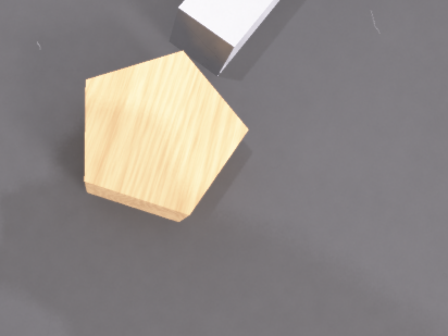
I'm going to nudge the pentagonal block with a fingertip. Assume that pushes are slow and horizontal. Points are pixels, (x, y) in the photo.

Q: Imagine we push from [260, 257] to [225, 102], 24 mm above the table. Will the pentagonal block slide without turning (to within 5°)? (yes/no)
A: no
